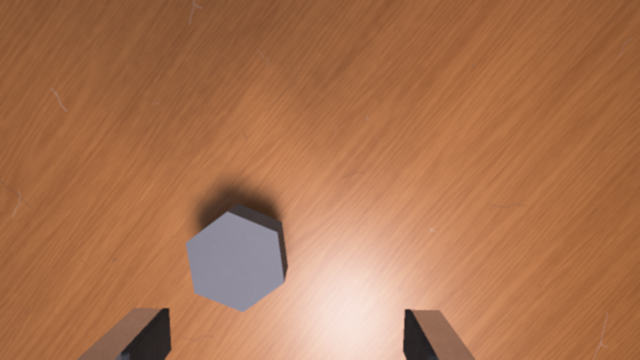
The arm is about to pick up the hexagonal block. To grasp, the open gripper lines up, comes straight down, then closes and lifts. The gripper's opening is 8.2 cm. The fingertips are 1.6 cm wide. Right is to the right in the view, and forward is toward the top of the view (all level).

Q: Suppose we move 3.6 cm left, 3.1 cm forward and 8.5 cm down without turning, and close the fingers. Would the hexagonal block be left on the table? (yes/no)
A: yes

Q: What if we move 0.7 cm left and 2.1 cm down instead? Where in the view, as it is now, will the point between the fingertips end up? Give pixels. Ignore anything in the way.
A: (276, 299)

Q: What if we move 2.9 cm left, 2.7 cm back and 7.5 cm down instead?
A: (252, 295)

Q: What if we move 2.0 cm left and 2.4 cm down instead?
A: (246, 296)

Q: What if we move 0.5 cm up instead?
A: (286, 338)

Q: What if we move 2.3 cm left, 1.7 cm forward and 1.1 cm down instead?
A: (228, 271)

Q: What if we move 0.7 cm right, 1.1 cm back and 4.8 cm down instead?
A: (310, 292)

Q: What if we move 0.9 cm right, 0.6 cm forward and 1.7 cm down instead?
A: (314, 289)
